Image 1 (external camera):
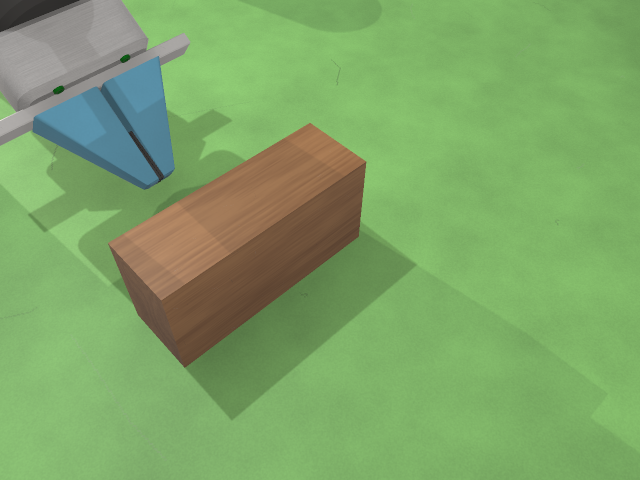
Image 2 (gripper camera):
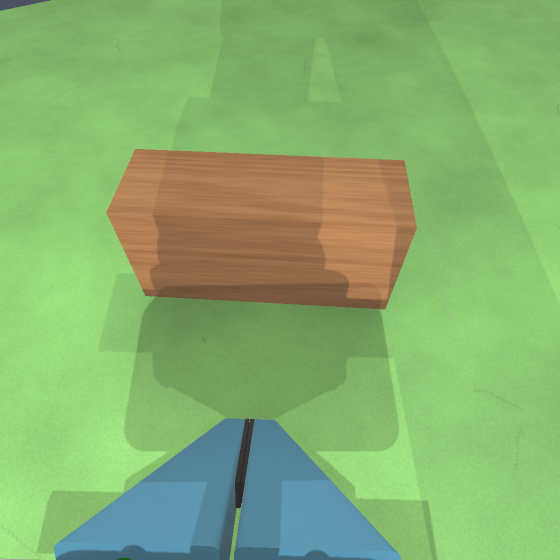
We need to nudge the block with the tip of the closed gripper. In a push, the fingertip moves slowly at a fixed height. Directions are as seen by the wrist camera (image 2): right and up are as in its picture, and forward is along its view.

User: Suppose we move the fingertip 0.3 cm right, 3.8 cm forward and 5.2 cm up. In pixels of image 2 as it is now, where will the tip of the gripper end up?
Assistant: (264, 266)

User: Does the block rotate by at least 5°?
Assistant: No.

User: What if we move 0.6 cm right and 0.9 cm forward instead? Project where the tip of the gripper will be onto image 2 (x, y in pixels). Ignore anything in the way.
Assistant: (271, 420)

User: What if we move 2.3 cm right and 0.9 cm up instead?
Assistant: (325, 402)

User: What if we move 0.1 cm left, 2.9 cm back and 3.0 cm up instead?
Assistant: (236, 350)

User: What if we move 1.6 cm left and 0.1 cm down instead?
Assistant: (198, 434)

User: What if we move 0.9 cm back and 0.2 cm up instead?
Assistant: (247, 434)

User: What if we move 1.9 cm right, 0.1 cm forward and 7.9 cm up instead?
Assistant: (312, 175)
